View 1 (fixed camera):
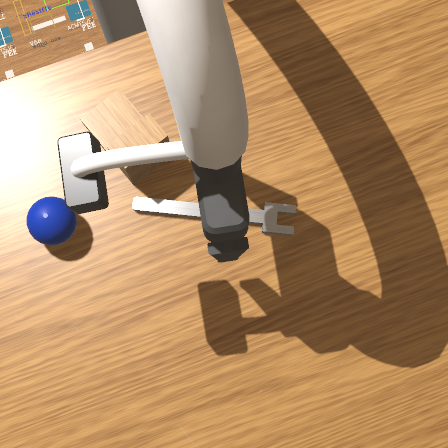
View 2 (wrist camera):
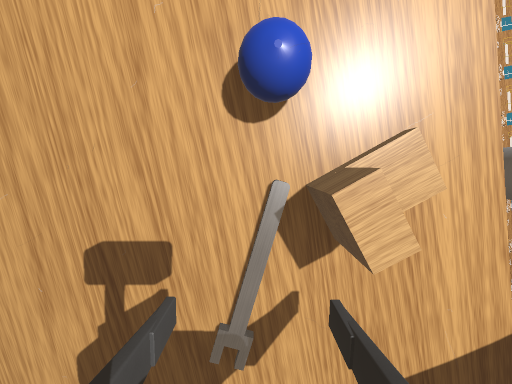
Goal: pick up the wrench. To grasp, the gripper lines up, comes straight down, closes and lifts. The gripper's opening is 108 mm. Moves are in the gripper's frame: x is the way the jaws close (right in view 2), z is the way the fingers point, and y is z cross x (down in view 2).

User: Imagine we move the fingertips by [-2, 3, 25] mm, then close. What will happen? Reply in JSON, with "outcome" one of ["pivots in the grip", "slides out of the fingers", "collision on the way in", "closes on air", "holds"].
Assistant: {"outcome": "closes on air"}

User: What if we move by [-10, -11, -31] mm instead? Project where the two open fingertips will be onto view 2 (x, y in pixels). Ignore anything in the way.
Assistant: [138, 326] and [330, 329]

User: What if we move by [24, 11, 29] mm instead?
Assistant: [217, 301] and [345, 303]
